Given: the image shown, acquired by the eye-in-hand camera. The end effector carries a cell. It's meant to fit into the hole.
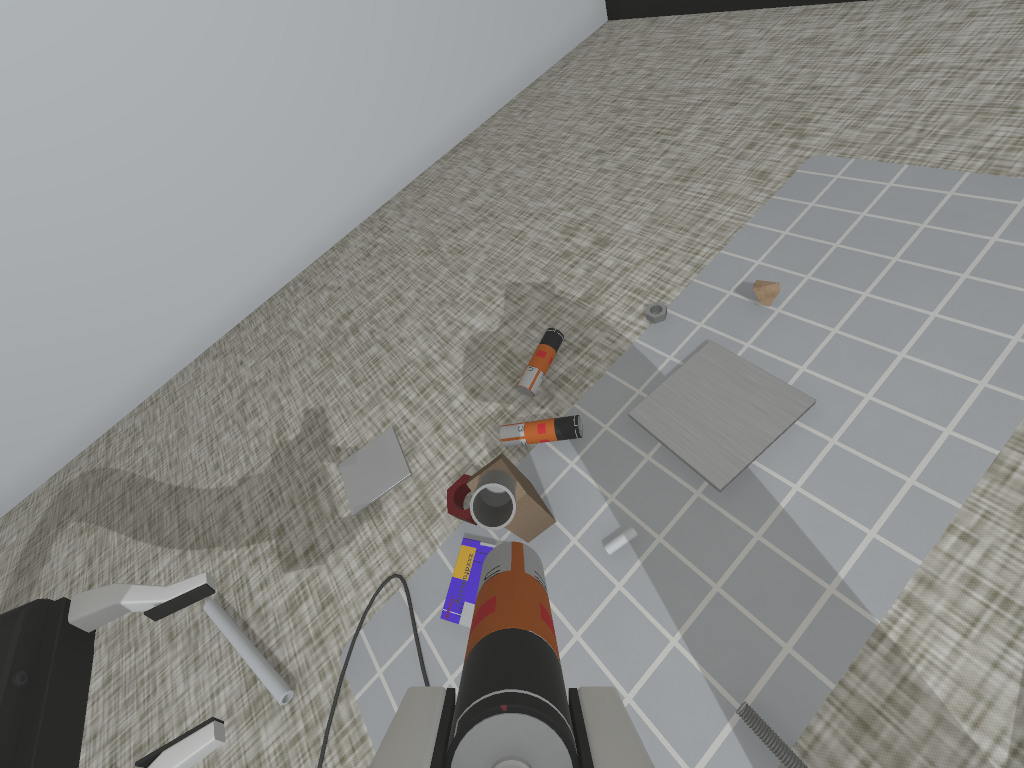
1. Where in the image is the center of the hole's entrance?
(492, 506)
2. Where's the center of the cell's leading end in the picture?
(512, 572)
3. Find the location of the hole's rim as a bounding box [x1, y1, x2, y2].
[472, 486, 513, 527]
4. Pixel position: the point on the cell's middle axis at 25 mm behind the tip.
(512, 617)
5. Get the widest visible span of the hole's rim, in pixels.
41
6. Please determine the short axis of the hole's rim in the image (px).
40
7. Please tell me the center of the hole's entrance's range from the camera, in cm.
20.4 cm
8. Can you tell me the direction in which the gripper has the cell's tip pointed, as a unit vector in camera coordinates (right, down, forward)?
[0.00, 0.05, 1.00]
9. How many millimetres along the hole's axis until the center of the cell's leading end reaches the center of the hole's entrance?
Unclear from nearly end-on: roughly 59 to 80 mm. A side view would settle it.
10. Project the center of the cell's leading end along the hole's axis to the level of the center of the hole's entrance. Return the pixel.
(512, 506)
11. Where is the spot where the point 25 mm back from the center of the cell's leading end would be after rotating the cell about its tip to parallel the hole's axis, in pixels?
(512, 617)
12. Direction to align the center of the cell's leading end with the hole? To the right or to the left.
Left
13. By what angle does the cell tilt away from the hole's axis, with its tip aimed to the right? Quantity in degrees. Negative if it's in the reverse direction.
0
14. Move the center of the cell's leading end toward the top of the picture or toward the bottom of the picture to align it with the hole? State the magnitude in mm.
0 mm
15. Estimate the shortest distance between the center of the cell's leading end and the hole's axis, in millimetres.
10
